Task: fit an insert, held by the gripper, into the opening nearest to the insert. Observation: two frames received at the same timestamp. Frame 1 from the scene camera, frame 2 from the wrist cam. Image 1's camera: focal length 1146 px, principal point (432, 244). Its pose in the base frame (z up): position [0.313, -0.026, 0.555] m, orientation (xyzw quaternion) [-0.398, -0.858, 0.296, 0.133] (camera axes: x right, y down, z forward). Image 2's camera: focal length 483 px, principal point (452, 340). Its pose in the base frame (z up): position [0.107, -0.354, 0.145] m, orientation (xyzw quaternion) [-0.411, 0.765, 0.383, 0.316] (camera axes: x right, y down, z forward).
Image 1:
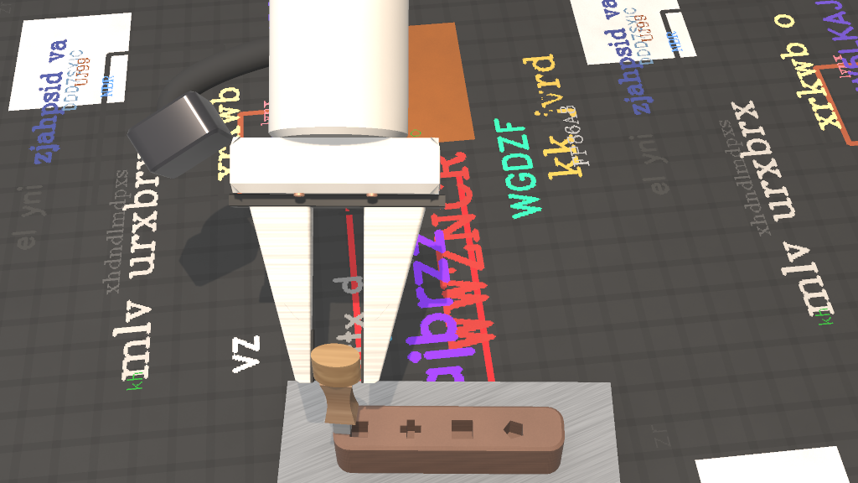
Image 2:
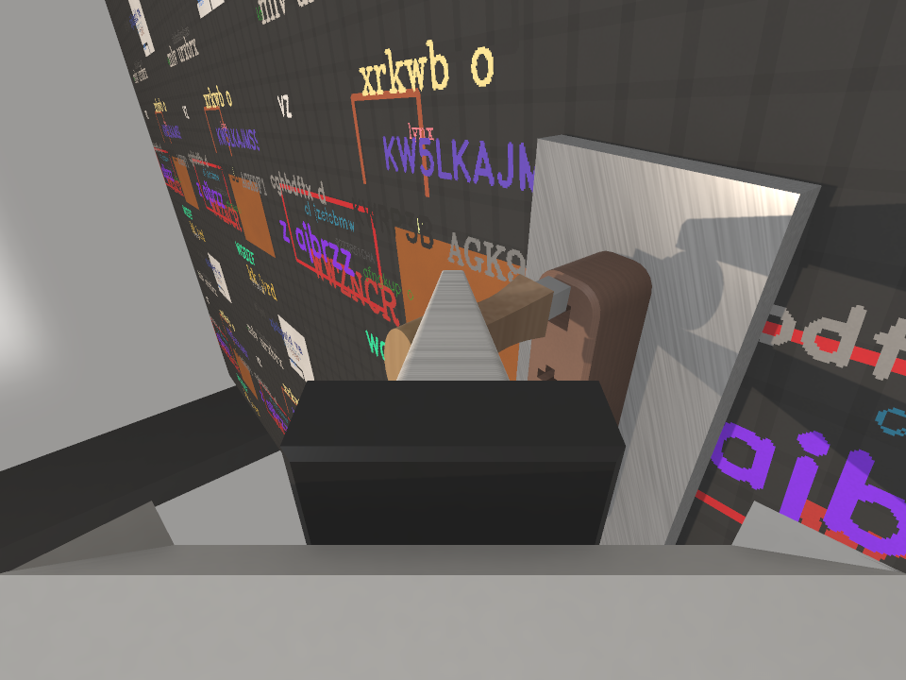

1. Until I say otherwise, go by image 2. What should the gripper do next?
Swing the insert's tail end 3.3° up in the image and 4.0° away from the camera, pivoting on its tip. Twist it 4.3° counterclockwise, as seen from its tail end. Move the insert 6 mm down in the image and 5 mm away from the camera. Then guide it straight in.

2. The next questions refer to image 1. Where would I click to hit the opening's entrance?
(358, 428)

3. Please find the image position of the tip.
(343, 427)

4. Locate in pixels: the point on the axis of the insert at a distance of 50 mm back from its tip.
(336, 367)

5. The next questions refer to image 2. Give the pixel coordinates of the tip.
(557, 292)

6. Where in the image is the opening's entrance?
(557, 313)

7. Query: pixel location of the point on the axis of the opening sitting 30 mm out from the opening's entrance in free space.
(484, 345)

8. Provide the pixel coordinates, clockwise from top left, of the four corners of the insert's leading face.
(549, 276), (571, 286), (566, 309), (545, 298)

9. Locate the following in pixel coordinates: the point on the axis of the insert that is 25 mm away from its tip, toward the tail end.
(501, 320)

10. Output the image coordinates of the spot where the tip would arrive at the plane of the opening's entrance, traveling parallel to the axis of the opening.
(561, 291)

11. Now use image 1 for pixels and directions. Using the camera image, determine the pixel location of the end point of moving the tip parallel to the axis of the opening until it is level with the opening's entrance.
(343, 428)
